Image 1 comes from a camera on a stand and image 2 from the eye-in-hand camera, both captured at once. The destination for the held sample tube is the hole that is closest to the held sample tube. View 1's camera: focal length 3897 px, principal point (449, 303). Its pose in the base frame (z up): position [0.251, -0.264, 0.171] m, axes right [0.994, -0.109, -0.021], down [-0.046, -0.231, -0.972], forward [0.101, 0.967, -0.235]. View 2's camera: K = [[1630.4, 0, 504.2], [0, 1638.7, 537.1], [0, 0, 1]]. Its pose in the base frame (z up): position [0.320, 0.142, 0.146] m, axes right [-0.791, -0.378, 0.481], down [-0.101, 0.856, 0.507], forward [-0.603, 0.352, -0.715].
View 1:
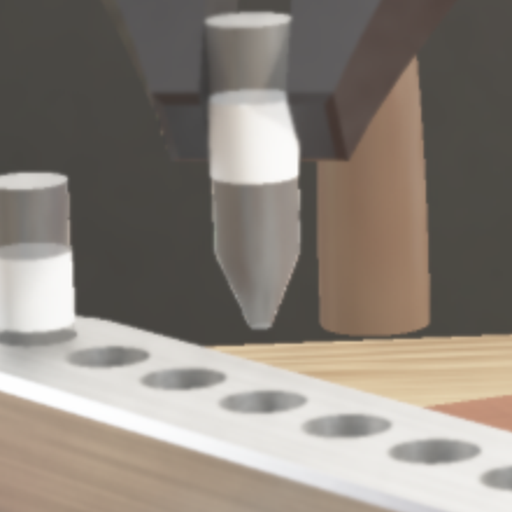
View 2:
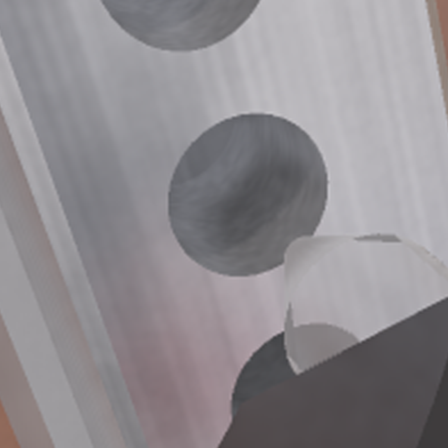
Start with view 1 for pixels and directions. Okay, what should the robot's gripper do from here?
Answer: It's lined up and straight, so slide it straight in.
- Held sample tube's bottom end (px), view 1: (260, 326)
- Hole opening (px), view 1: (262, 401)
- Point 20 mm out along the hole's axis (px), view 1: (256, 229)
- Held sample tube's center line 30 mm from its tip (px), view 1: (250, 64)
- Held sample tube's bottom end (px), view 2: (303, 256)
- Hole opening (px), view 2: (249, 196)
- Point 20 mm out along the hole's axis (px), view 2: (391, 334)
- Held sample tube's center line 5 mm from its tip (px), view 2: (339, 291)
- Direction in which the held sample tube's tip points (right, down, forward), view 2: [-0.48, -0.51, 0.71]
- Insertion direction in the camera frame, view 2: [-0.48, -0.51, 0.72]
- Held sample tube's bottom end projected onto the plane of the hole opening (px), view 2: (247, 200)
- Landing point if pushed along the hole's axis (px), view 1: (263, 401)
